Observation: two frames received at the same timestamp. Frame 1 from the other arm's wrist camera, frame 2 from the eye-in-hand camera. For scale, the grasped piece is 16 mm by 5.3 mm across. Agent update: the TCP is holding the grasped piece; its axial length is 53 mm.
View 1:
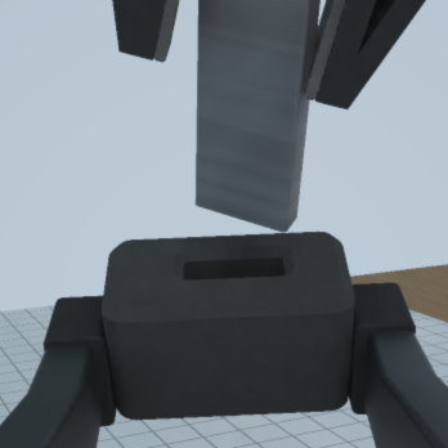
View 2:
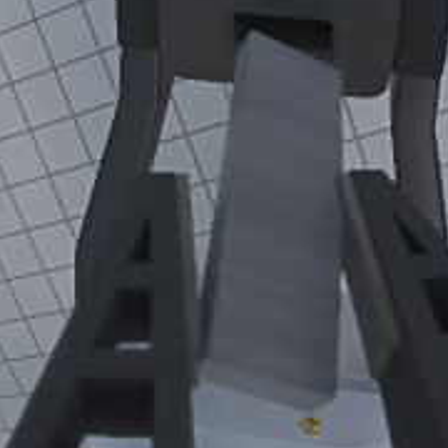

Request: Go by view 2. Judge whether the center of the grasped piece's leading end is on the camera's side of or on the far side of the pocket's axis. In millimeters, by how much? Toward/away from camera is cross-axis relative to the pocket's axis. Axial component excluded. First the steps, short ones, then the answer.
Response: View 2: tip at x=290, y=62, pocket at x=281, y=36
View 1: tip at x=245, y=210, pocket at x=233, y=262
Let g be the gap along the axis, d the offset away from view 2's camera, and s the offset to the right in view 2
s ≈ 2.1 mm
In view 2 it looks 3.6 mm out along the axis: 0.57 g + 0.82 d - 0.01 s = 3.6
In view 1 it looks 8.2 mm out along the axis: 0.82 g - 0.57 d - 0.06 s = 8.2
Solving: g = 8.9 mm, d = -1.8 mm
So: camera's side, 1.8 mm
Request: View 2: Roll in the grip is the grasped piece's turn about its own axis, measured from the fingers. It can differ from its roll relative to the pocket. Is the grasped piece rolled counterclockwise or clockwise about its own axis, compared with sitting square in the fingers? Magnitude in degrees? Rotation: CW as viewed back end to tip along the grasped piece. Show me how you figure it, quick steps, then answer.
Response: Across its tip, its midline runs from x=244, y=41 to x=334, y=83
Square in the fingers, that would run from x=238, y=56 to x=341, y=69
So it's rolled about 21° clockwise
So: clockwise, 21 degrees
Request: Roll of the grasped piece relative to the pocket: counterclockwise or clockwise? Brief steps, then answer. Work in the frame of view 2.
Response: Across its tip, its midline runs from x=244, y=41 to x=334, y=83
Matched to the pocket, that would run from x=238, y=59 to x=342, y=66
So it's rolled about 27° clockwise
So: clockwise
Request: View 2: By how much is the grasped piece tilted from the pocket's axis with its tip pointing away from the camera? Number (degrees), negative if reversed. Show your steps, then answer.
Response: If it were straight, the grasped piece would be seen about 37° from end-on
It's seen about 40° from end-on
Its back end leans 40 - 37 = 3° away from the camera, so its tip points towards the camera
So: -3
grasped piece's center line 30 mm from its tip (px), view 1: x=256, y=30
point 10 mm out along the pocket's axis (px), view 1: x=231, y=210
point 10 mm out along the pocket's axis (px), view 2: x=274, y=73
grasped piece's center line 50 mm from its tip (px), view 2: x=265, y=360
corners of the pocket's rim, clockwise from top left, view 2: x=231, y=17, x=333, y=26, x=330, y=56, x=231, y=46
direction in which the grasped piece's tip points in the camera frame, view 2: [0.19, -0.68, 0.71]
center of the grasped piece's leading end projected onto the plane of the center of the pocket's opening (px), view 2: x=295, y=30
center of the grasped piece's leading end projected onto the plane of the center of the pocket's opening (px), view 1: x=247, y=256
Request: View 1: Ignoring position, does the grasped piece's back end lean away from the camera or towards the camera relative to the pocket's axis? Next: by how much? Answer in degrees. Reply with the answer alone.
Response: towards, 4 degrees
